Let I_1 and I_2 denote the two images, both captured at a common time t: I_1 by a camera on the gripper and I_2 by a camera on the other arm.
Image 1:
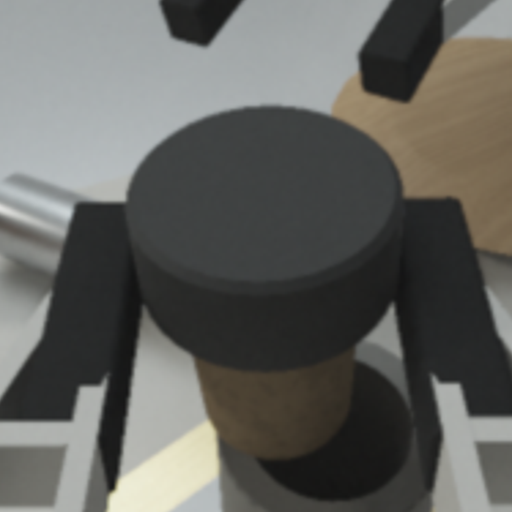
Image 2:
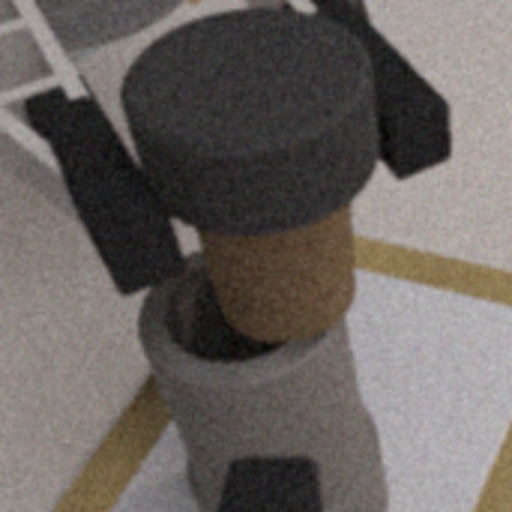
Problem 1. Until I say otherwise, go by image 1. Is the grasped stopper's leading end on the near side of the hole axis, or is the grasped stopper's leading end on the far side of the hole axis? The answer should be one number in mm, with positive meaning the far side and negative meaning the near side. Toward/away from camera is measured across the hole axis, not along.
3.2
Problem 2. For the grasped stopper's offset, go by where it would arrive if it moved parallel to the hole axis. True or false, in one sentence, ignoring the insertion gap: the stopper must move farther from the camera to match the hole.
False, it must not move farther from the camera.
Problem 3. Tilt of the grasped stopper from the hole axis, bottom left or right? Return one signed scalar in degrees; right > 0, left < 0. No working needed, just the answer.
2
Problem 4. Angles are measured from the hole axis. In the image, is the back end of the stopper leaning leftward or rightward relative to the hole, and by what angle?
Leftward, 2°
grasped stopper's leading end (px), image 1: (276, 391)
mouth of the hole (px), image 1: (328, 422)
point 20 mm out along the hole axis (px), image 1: (333, 334)
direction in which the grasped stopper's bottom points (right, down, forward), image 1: [0.06, 0.80, 0.60]
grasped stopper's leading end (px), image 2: (288, 291)
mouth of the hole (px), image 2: (239, 305)
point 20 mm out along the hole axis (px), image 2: (211, 213)
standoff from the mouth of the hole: 2.2 mm
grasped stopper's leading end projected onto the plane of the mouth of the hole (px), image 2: (290, 301)
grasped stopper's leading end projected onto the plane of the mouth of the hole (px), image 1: (276, 400)
